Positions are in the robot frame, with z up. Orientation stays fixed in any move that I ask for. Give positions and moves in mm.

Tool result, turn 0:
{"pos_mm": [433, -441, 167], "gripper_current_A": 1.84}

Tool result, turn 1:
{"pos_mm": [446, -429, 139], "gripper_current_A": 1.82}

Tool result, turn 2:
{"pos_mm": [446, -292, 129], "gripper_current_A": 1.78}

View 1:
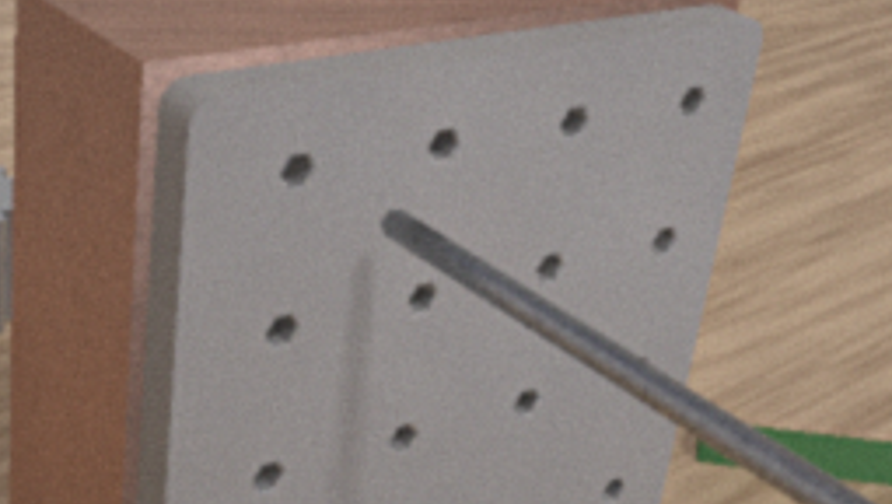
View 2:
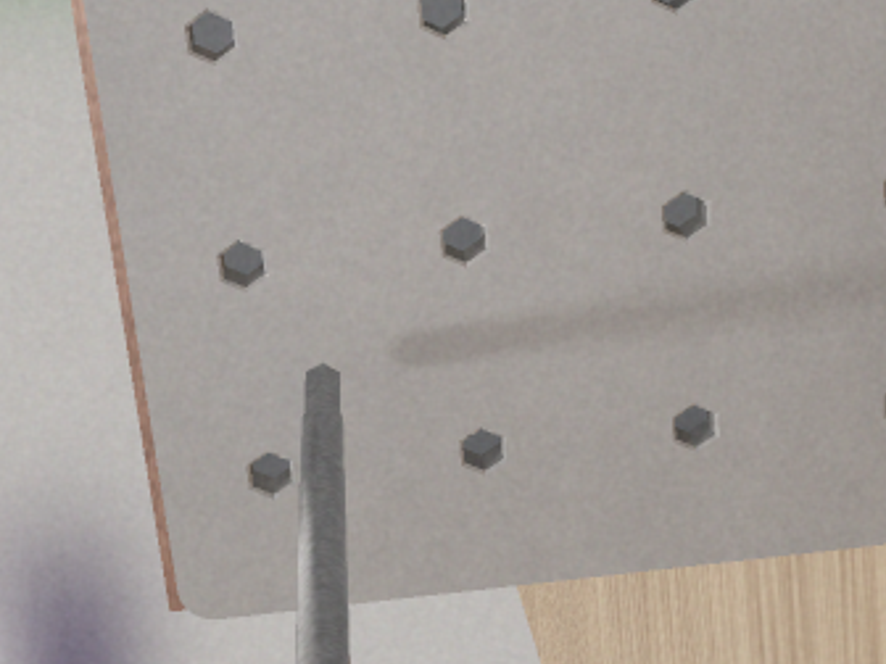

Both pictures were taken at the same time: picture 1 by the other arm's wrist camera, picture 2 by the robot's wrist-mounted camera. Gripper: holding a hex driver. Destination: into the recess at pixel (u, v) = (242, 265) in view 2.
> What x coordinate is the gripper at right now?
446
